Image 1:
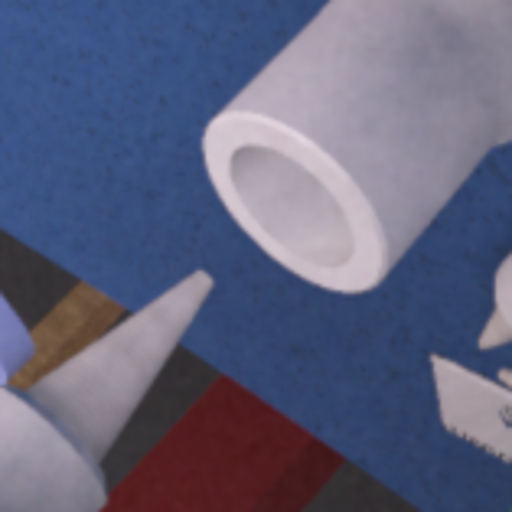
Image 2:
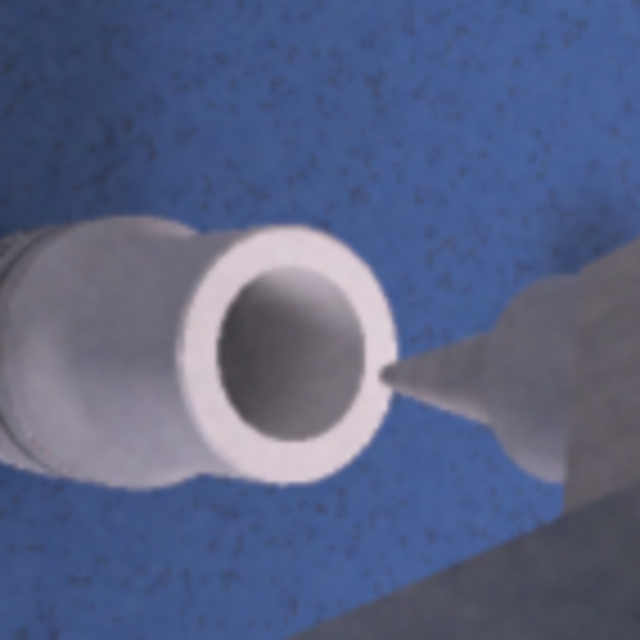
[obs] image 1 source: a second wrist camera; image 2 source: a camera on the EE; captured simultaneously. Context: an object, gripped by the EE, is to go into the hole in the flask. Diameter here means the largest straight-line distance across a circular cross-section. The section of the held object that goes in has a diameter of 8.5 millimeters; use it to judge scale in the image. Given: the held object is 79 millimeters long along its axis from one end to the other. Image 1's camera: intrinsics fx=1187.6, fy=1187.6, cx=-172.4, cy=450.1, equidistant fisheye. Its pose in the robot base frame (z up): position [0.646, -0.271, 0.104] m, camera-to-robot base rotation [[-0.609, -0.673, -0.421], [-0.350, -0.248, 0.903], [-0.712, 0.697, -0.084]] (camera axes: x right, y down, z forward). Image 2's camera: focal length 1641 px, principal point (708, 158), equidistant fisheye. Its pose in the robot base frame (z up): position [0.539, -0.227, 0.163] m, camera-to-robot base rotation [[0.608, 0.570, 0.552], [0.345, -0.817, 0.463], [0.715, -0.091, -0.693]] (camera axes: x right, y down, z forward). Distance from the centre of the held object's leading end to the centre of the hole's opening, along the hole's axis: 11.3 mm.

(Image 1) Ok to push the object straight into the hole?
Yes. It's lined up and straight, so push it straight in.
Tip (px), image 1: (205, 278)
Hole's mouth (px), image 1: (290, 207)
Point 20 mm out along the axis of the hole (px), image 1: (143, 364)
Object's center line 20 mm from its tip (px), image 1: (41, 449)
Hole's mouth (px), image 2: (293, 354)
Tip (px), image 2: (388, 375)
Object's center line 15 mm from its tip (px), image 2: (519, 378)
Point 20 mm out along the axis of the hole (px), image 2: (446, 355)
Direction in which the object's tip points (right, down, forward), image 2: [-0.71, 0.09, 0.69]
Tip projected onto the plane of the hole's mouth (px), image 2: (306, 373)
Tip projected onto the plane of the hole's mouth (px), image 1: (286, 191)

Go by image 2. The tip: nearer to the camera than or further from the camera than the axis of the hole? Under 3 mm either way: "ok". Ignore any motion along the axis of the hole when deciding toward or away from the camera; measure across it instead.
ok
